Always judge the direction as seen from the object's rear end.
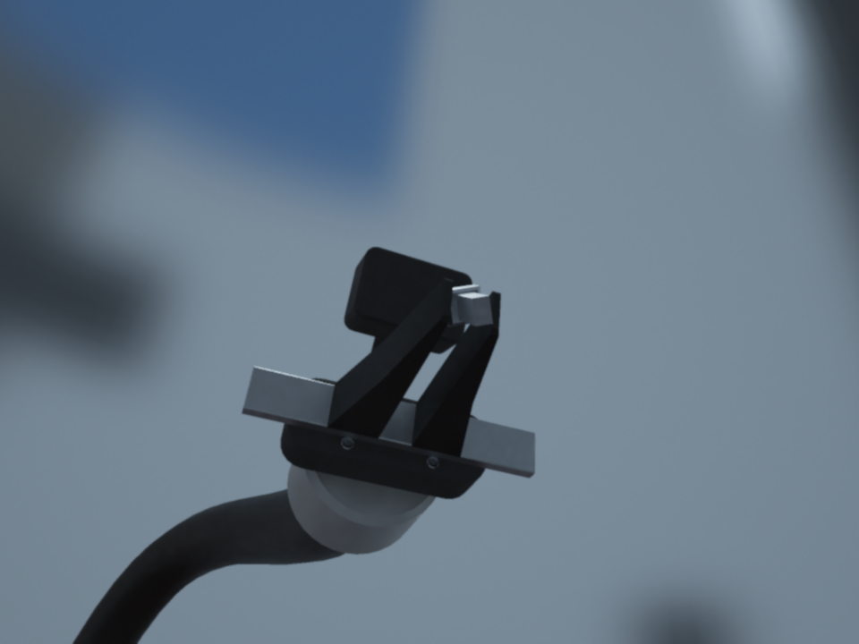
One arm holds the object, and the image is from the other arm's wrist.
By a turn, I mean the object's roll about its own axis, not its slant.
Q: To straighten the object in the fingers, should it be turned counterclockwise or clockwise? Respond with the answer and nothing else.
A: Counterclockwise
